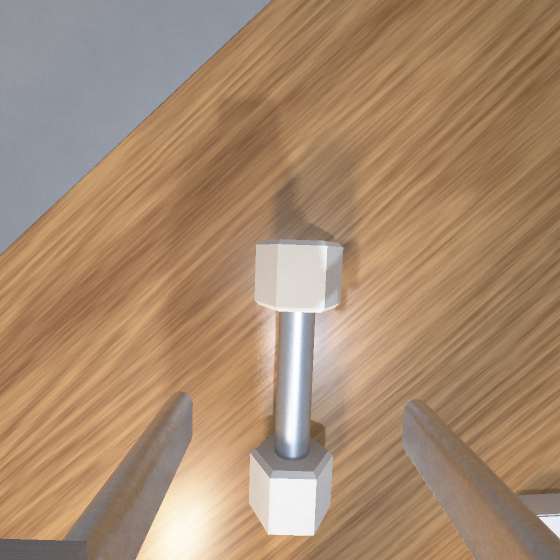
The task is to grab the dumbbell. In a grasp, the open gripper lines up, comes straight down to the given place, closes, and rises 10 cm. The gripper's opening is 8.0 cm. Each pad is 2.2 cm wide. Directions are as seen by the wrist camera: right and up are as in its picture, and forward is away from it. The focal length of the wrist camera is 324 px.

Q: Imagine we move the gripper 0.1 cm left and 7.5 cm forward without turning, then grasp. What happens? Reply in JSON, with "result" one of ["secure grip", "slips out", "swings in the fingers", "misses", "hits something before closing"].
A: {"result": "misses"}

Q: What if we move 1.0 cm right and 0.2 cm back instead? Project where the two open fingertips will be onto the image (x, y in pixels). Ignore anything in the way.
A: [217, 419] and [428, 426]

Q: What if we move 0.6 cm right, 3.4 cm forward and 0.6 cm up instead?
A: [223, 375] and [387, 380]

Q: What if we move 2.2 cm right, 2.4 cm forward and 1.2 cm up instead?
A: [256, 369] and [430, 375]

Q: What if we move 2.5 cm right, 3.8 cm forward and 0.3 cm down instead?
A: [262, 390] and [422, 395]

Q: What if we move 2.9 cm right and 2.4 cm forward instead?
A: [270, 395] and [444, 400]

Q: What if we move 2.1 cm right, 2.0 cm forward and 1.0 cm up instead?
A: [251, 376] and [430, 382]

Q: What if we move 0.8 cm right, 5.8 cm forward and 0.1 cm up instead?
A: [234, 371] and [376, 375]
